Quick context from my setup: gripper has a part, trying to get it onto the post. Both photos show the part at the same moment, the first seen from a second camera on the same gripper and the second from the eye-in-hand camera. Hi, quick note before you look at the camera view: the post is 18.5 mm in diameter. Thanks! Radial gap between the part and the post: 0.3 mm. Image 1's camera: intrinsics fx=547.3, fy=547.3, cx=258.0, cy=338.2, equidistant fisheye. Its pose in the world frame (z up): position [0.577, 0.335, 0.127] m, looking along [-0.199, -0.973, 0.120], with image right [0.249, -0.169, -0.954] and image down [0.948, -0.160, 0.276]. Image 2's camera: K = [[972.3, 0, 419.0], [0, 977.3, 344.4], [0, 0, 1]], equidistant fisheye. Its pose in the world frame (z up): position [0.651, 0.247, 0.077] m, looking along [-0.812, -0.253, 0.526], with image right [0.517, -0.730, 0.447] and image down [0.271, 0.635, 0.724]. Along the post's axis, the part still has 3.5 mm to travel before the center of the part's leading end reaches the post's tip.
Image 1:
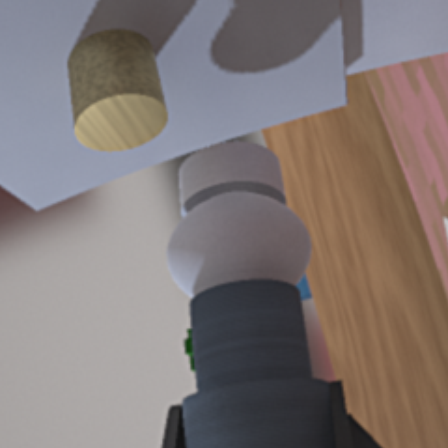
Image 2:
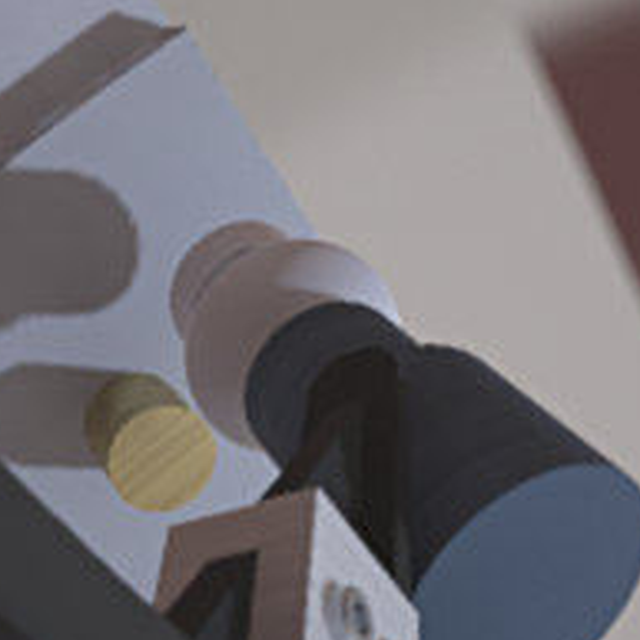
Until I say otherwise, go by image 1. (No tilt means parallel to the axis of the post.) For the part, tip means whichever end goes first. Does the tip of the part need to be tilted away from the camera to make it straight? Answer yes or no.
no

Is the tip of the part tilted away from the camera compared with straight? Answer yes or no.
yes

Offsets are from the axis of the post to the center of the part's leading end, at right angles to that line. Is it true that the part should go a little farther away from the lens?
No

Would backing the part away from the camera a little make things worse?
Yes

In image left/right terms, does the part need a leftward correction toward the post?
Yes

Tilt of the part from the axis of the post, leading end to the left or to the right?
Right

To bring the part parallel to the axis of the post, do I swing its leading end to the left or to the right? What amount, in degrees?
Left, 8 degrees

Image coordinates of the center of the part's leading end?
(229, 170)

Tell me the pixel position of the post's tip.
(121, 124)

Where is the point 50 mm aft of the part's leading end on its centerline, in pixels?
(255, 386)

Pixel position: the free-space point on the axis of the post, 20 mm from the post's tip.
(137, 212)

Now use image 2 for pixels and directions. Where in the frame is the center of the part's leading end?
(240, 292)

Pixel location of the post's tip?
(163, 460)

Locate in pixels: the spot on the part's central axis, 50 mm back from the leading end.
(395, 455)

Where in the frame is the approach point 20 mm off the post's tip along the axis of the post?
(204, 512)

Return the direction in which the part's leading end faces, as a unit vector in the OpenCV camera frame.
[-0.50, -0.41, 0.76]

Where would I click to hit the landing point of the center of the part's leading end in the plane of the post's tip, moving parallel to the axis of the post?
(232, 287)

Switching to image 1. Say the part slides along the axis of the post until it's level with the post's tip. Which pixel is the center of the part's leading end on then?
(226, 158)

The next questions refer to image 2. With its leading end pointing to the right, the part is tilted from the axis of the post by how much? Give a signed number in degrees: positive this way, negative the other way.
1

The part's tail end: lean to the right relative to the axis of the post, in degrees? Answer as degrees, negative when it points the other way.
-1
